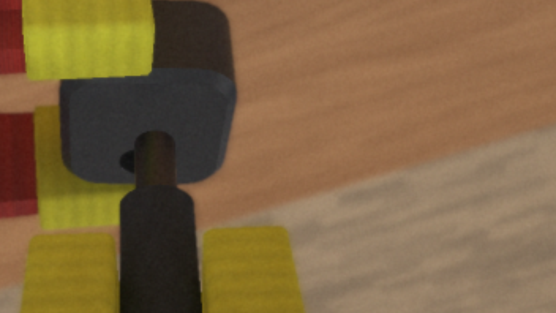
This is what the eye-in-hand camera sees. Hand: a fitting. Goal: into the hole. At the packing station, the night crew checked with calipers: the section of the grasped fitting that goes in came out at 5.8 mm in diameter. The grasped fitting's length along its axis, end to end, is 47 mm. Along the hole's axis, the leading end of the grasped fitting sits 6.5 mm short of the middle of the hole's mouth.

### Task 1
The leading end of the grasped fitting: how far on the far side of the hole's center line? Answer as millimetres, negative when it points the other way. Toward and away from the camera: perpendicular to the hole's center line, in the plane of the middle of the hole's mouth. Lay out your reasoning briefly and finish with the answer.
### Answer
Leading end at (154, 142), hole at (140, 162)
Gap along the axis ≈ 6.5 mm
Pushed straight in, it lands at (153, 107)
Its miss has a component of 54.4 px closer to the camera
Scale that way ≈ 4.12 px/mm
Offset = 54.4 / 4.12 = 13.2 mm
Final answer: -13.2

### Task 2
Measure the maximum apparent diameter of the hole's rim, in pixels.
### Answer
42 px

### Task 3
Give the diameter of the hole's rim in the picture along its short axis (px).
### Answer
25 px

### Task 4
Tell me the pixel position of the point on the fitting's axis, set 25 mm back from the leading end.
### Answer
(160, 304)

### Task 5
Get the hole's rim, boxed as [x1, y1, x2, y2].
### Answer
[119, 149, 160, 174]

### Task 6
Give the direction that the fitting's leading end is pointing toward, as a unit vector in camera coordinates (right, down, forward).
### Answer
[-0.03, -0.79, 0.61]

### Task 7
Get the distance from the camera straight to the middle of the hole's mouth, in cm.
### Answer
13.3 cm

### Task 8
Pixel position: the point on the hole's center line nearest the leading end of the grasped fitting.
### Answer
(140, 196)
